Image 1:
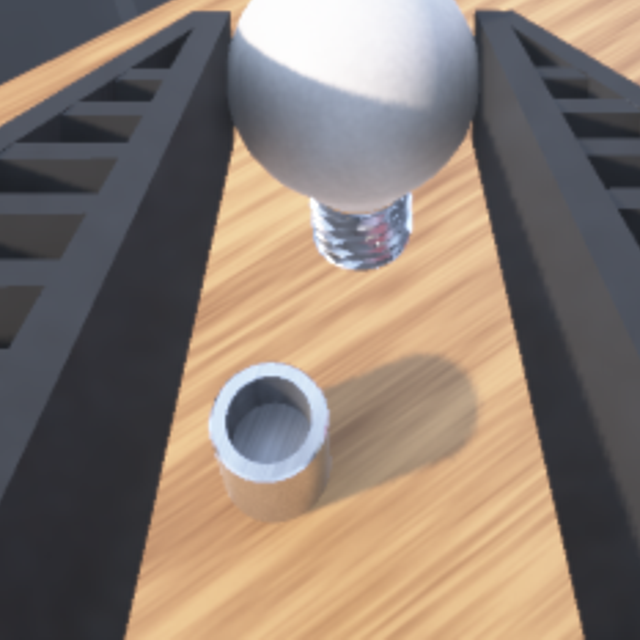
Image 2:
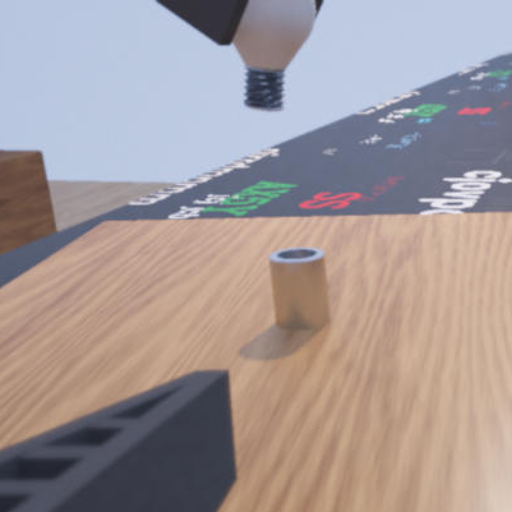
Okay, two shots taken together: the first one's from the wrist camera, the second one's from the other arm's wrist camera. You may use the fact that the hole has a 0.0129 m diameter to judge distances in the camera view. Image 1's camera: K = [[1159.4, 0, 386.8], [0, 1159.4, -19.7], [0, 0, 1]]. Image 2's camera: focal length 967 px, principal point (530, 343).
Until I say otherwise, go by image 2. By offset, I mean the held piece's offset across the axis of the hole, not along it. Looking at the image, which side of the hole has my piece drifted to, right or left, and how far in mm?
Left, 5 mm
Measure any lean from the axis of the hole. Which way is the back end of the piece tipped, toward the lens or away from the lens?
Toward the lens
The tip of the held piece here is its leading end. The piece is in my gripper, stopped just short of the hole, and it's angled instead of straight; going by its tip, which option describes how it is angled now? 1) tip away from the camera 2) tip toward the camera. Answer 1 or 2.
1
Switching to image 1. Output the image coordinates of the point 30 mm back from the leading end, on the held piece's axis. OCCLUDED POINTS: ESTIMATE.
(352, 59)
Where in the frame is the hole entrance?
(268, 419)
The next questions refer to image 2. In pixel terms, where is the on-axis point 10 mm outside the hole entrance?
(293, 223)
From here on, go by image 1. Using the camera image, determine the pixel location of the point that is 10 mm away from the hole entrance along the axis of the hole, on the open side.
(264, 395)
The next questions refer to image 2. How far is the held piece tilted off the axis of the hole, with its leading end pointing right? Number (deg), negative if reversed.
-7.9
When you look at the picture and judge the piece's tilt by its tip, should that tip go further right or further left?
The tip should go further right.
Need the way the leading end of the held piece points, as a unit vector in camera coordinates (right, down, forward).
[-0.14, 0.91, 0.39]
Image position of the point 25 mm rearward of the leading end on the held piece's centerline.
(267, 18)
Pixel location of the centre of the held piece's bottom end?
(264, 107)
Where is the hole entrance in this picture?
(296, 254)
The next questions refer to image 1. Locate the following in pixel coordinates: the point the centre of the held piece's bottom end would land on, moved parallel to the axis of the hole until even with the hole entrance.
(361, 376)
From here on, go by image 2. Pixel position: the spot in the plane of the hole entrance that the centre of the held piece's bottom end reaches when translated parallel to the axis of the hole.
(280, 266)
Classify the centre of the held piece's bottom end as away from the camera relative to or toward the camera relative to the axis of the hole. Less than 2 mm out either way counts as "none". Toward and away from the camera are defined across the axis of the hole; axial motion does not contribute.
Toward
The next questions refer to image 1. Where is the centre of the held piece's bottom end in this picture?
(362, 232)
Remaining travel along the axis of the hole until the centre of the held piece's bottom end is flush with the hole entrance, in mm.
48 mm
